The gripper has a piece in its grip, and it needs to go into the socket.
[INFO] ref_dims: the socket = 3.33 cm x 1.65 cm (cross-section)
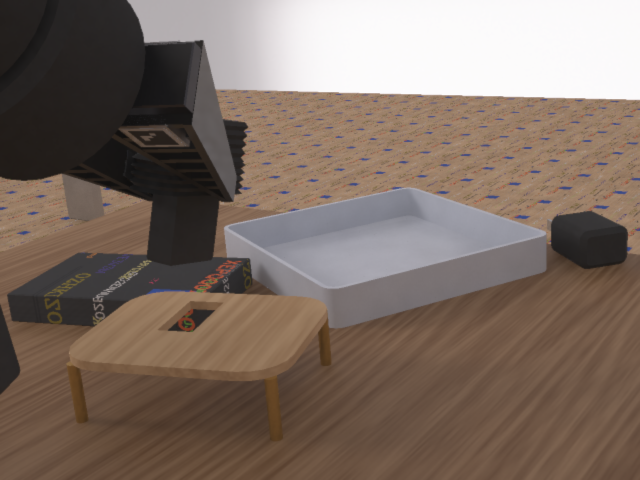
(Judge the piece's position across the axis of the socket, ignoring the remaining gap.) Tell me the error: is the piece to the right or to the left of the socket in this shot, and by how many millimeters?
To the left, 1.7 millimeters
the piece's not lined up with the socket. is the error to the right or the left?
to the left
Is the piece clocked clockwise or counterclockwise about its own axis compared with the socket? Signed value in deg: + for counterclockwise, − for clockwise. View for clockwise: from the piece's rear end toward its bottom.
-12.6
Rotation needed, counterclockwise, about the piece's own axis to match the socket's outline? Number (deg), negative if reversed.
12.6
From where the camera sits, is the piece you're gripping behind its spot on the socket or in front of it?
In front
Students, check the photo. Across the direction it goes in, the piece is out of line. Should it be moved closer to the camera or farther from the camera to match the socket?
Farther
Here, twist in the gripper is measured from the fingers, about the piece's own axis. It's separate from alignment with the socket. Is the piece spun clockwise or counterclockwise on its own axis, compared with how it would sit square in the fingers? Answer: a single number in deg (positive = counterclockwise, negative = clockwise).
-11.9
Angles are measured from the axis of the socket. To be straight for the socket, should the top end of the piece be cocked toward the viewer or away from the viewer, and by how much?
Toward the viewer, 6.8°
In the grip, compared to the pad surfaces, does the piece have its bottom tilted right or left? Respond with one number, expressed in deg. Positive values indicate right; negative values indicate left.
-8.7
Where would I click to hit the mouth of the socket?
(191, 315)
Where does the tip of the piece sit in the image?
(180, 260)
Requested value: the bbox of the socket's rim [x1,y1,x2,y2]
[156, 301, 223, 332]
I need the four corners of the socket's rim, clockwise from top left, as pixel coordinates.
(156, 330), (190, 301), (223, 302), (192, 332)
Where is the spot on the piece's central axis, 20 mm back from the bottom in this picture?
(185, 213)
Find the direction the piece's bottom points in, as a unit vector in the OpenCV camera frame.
[-0.13, 0.98, 0.15]
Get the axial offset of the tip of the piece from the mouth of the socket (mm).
26.7
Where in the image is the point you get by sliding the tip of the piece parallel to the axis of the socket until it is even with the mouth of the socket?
(187, 318)
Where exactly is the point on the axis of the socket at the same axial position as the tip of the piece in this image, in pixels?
(184, 257)
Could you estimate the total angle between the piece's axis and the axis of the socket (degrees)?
14.9
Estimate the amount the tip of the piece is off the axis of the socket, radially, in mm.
3.2
